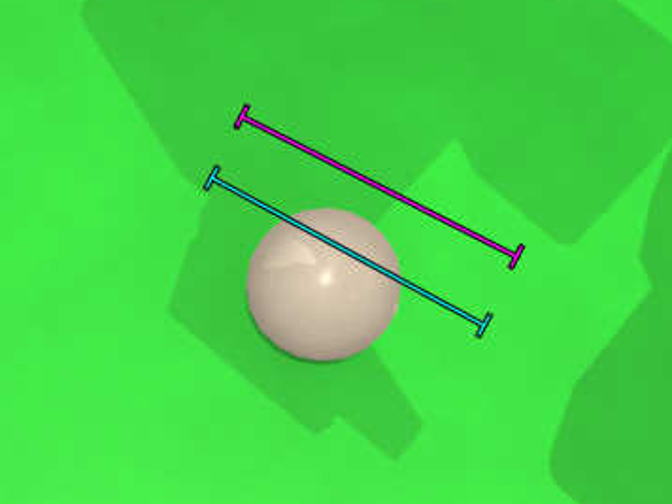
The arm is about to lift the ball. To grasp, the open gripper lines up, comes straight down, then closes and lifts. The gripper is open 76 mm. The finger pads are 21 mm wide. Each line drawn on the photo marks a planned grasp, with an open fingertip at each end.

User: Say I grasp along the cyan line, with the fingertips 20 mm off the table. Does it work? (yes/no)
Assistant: yes
